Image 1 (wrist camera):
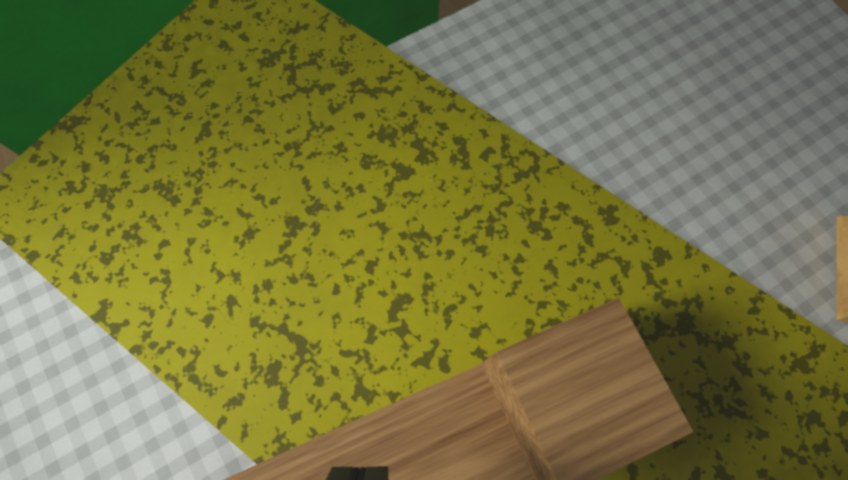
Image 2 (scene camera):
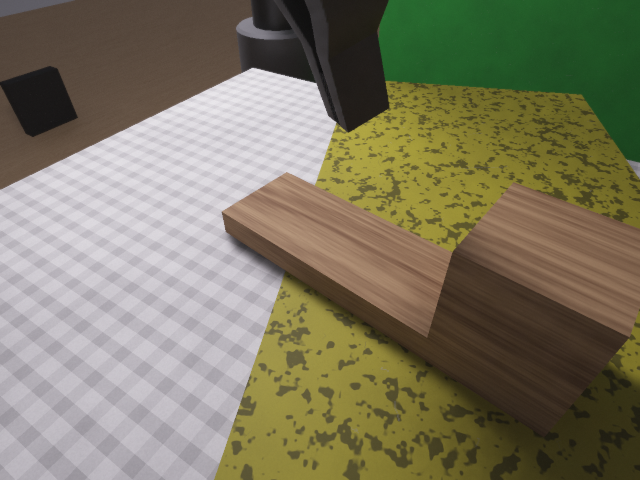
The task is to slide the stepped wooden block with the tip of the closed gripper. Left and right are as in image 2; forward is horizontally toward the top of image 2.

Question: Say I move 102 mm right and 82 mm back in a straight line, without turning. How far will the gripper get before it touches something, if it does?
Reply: All the way
